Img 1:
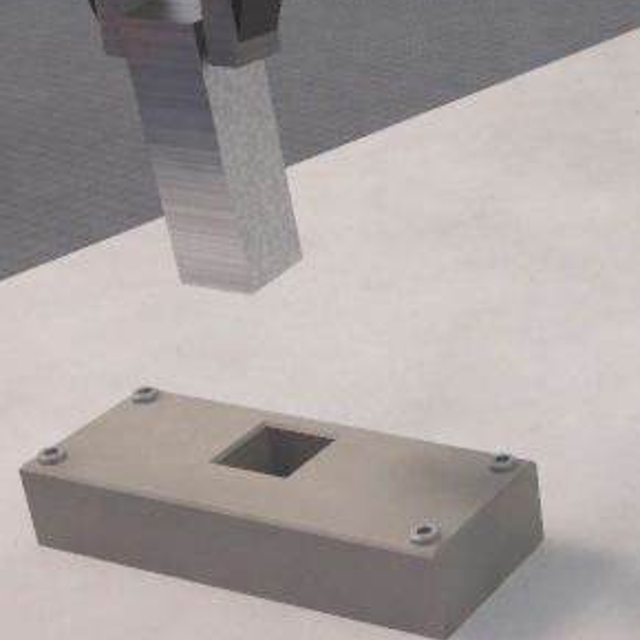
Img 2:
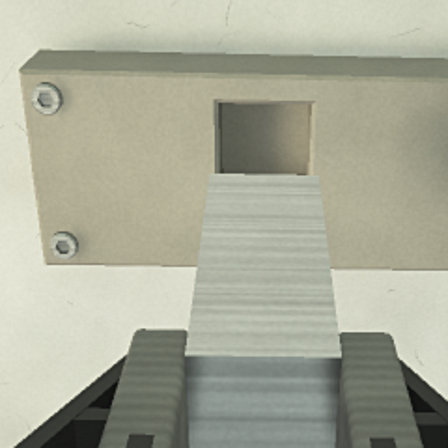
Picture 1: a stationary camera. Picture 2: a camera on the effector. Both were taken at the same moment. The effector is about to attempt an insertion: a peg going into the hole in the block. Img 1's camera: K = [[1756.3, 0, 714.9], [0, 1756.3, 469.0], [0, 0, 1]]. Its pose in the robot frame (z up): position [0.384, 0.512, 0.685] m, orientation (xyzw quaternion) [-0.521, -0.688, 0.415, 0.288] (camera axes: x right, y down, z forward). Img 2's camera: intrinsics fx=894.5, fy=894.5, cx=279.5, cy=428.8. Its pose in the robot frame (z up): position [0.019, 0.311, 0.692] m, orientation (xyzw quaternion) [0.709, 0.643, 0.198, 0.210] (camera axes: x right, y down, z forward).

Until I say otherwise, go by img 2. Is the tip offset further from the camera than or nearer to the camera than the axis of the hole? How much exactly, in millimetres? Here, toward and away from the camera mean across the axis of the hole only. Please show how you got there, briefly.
Img 2: tip at [263, 225], hole at [264, 151]
Img 1: tip at [242, 271], hole at [275, 448]
Let g be the gap along the axis, d the offset away from img 2's camera, and s the offset to the right in img 2
s ≈ 0.0 mm
In img 2 it looks 12.5 mm out along the axis: 0.28 g + 0.96 d = 12.5
In img 1 it looks 39.3 mm out along the axis: 0.89 g - 0.35 d - 0.3 s = 39.3
Solving: g = 44.2 mm, d = 0.1 mm
Answer: Further, 0.1 mm
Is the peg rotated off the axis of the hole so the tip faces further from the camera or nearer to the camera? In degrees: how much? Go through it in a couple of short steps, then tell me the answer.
If it were straight, the peg would be seen about 21° from end-on
It's seen about 24° from end-on
Its back end leans 24 - 21 = 3° further from the camera, so its tip points nearer to the camera
Answer: Nearer, 3°
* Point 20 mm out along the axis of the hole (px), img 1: [261, 370]
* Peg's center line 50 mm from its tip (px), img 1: [193, 48]
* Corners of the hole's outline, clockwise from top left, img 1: [213, 460], [265, 422], [336, 435], [285, 475]
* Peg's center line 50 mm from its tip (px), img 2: [262, 380]
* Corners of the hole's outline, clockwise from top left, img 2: [218, 103], [311, 105], [308, 197], [219, 195]
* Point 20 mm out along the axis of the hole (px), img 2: [264, 181]
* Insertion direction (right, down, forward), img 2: [-0.01, -0.55, 0.83]
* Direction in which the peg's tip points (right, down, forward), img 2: [-0.01, -0.60, 0.80]
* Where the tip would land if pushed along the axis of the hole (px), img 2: [264, 152]
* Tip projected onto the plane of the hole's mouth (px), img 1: [275, 448]
